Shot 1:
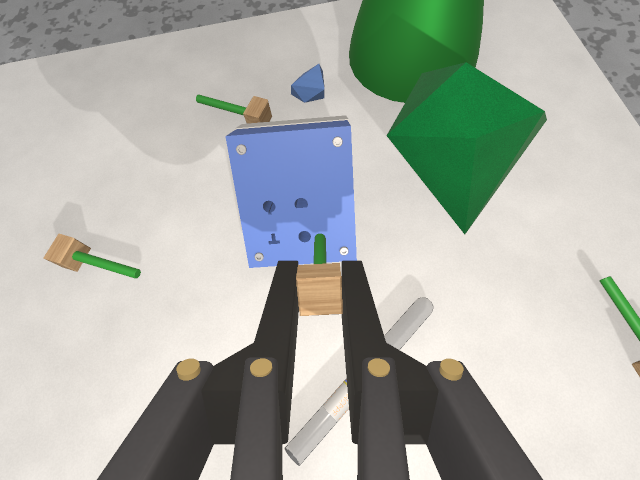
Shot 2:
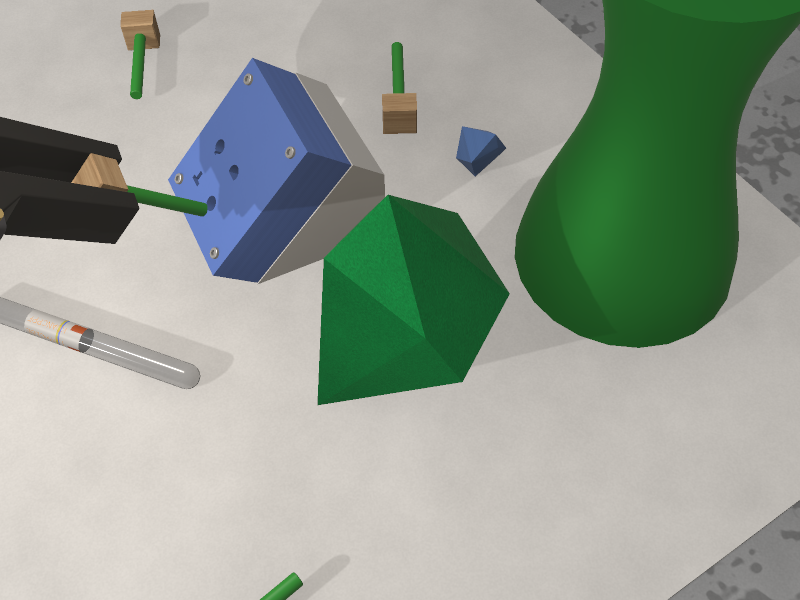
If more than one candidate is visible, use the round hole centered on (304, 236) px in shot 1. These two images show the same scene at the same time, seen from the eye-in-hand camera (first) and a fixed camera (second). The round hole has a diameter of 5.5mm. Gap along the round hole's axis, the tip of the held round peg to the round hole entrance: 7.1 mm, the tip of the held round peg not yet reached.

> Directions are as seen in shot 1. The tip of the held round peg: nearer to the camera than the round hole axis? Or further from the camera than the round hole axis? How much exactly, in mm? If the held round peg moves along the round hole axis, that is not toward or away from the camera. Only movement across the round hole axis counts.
nearer, 3 mm

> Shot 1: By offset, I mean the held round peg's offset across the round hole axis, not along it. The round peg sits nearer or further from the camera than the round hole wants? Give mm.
Nearer, 3 mm.

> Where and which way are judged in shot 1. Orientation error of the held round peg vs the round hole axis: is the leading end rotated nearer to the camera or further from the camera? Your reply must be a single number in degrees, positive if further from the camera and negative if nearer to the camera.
0
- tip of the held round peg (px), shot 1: (320, 238)
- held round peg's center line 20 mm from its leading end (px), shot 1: (320, 260)
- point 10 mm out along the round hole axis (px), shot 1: (303, 246)
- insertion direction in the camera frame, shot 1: [0.00, -0.41, 0.91]
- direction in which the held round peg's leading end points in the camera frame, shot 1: [0.00, -0.41, 0.91]
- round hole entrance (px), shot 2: (211, 203)
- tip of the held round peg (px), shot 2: (203, 209)
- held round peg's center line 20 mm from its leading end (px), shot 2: (153, 198)
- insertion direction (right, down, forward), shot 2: [0.67, 0.11, 0.74]
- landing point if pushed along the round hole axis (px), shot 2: (220, 213)
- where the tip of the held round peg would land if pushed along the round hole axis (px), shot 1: (320, 231)
